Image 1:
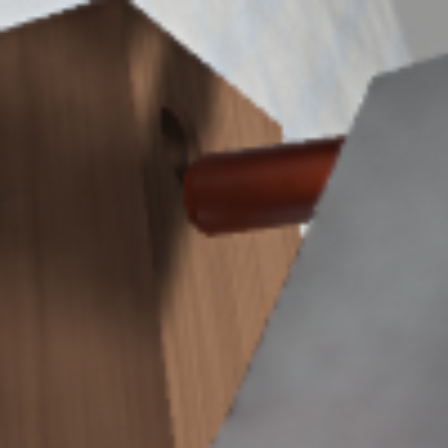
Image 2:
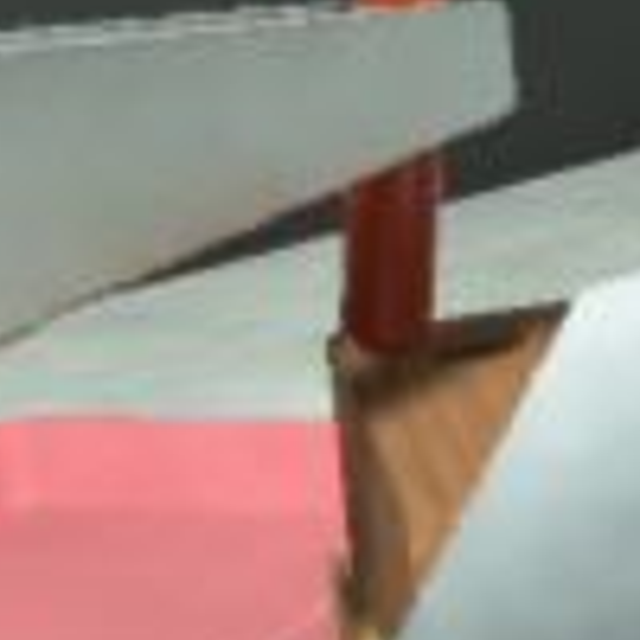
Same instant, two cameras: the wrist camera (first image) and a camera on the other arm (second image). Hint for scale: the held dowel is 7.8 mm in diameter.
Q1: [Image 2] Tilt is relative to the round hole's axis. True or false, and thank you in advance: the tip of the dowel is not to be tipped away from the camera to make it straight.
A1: True

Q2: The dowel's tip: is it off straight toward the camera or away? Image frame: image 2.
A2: Away, by 6°.

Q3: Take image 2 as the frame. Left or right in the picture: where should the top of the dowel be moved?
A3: Left

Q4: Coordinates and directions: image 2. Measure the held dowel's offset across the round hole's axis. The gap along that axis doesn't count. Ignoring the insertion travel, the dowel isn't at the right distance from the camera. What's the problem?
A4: It's too close to the camera.

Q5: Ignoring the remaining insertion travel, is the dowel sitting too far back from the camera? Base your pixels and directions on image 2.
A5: No.
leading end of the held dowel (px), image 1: (190, 197)
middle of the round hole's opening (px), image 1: (182, 144)
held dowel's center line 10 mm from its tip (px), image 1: (293, 183)
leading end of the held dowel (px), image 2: (385, 347)
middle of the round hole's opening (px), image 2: (468, 347)
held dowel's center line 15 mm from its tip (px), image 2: (393, 176)
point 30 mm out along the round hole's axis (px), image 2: (433, 14)
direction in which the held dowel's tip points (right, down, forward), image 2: [-0.08, 0.98, 0.20]
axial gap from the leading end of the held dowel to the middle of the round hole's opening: 0.31 cm
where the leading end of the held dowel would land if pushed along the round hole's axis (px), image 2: (389, 382)
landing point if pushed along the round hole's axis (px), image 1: (160, 206)

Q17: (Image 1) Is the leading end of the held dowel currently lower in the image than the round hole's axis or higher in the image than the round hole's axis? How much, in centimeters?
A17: lower, 0.53 cm

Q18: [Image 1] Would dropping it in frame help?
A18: No
